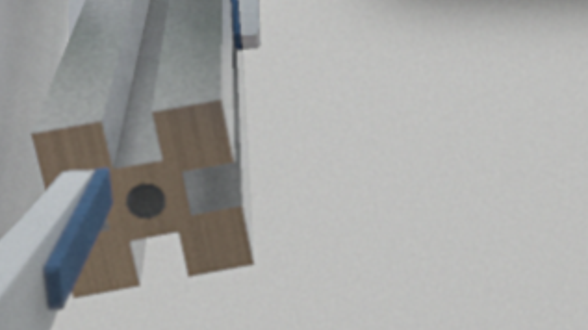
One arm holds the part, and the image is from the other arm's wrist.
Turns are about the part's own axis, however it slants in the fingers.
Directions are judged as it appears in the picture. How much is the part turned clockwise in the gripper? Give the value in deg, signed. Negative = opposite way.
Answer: -5
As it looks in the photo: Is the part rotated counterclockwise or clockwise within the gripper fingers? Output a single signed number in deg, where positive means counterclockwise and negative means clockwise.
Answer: 5
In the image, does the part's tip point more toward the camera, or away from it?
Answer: Toward
